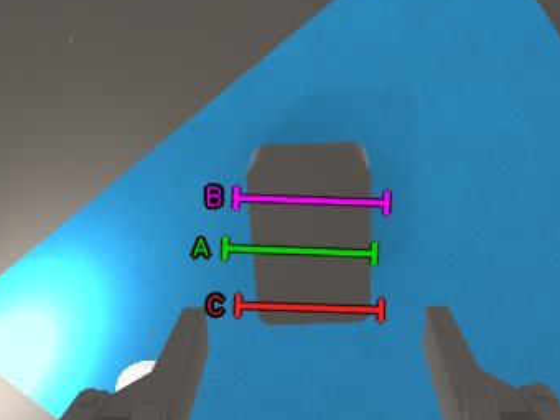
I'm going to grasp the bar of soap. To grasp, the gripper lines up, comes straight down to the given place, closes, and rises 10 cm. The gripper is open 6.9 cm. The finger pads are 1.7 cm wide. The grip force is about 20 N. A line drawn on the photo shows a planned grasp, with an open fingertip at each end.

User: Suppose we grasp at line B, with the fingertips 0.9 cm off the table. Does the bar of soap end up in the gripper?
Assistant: Yes.
